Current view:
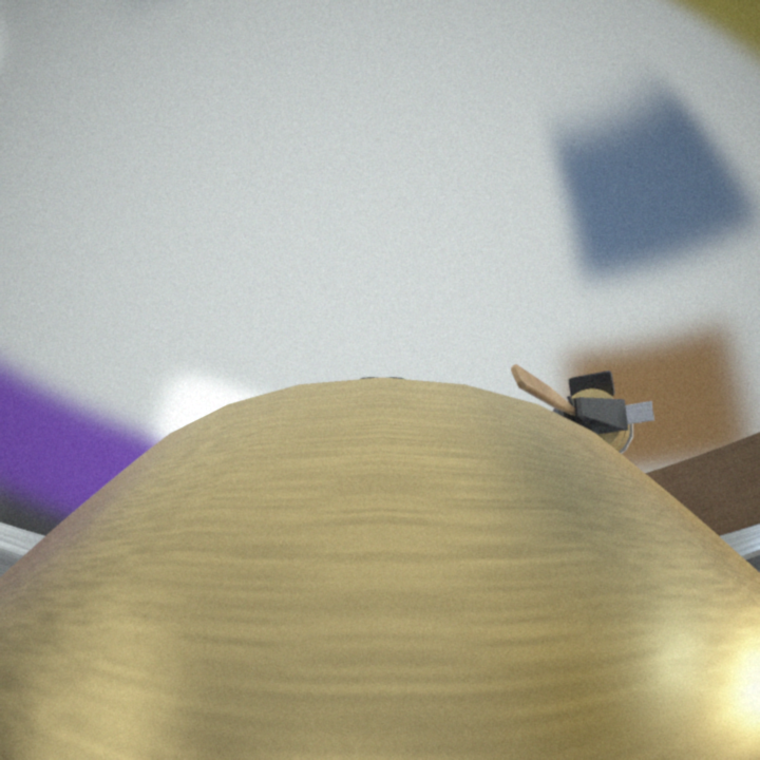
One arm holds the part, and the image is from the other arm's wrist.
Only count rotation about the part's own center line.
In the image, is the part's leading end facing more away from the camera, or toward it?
Toward
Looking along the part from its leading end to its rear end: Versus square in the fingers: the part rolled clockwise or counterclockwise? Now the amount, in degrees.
Counterclockwise, 20 degrees
